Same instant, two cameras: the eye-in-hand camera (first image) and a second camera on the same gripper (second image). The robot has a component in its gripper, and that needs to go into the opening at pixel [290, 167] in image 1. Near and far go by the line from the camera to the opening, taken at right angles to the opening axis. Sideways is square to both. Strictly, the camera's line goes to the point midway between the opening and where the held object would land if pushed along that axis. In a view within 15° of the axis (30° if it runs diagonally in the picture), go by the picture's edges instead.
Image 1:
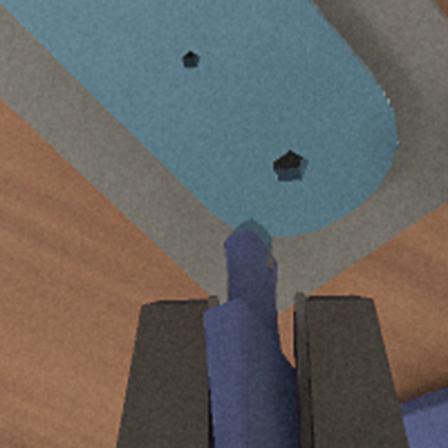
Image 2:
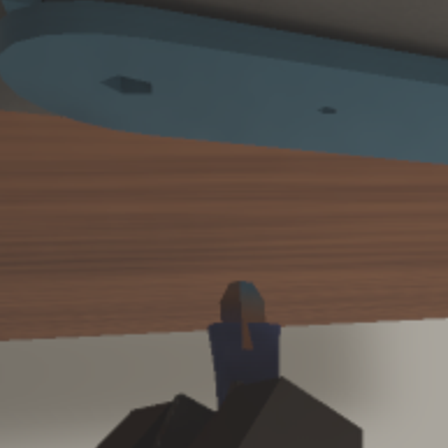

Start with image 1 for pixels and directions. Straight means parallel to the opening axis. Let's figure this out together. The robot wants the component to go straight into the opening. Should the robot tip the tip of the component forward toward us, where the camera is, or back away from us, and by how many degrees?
Back away from us, 4 degrees.

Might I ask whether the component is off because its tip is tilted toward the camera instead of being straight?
Yes

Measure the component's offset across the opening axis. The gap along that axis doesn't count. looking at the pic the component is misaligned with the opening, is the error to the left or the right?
to the left

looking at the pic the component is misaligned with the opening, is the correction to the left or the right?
to the right

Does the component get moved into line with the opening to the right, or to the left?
right

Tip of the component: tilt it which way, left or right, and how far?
6° to the left

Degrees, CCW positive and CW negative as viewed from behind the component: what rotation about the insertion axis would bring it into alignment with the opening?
9°

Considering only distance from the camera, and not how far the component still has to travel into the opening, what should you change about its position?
Move it farther from the camera
